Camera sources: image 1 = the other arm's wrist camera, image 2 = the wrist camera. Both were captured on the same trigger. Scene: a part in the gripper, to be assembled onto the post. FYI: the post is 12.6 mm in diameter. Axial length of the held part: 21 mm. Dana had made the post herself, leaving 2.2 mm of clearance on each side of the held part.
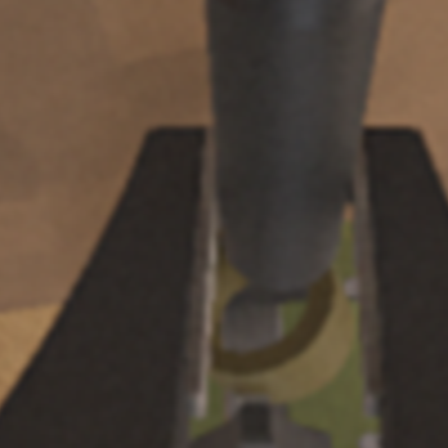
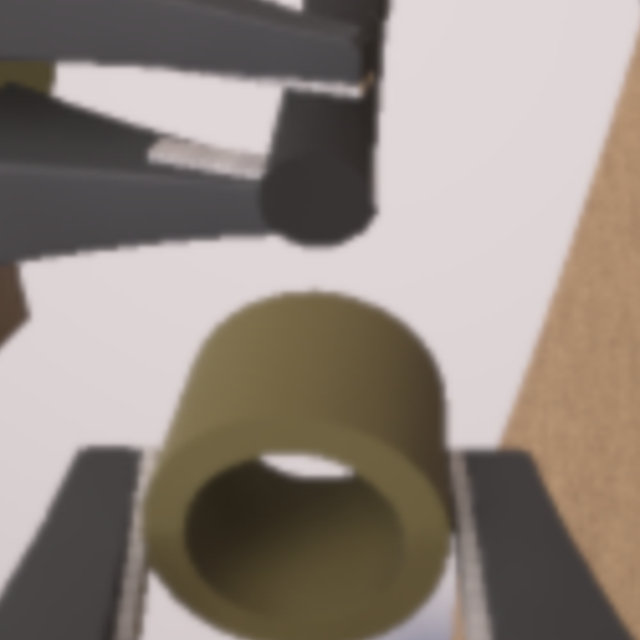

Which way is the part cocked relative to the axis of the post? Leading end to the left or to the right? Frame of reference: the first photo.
left
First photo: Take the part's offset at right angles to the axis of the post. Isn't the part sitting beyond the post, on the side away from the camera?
Yes
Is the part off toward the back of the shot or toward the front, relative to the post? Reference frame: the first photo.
Toward the back
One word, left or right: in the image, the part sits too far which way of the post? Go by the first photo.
left
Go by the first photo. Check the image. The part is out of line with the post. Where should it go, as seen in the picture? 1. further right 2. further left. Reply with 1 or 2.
1
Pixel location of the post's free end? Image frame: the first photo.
(280, 236)
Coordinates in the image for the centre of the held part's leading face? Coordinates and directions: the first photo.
(243, 290)
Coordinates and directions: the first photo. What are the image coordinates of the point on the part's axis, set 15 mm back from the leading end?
(266, 318)
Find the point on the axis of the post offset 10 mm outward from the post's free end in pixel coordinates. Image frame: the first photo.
(279, 265)
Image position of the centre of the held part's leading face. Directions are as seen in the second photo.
(316, 403)
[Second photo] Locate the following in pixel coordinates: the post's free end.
(315, 202)
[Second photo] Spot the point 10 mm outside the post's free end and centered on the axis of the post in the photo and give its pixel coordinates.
(306, 256)
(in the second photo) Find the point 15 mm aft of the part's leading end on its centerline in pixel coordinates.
(300, 498)
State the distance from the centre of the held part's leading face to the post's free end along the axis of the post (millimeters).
27.3
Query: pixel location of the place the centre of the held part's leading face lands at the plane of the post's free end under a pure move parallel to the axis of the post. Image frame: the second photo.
(337, 234)
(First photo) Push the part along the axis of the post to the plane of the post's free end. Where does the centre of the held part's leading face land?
(241, 217)
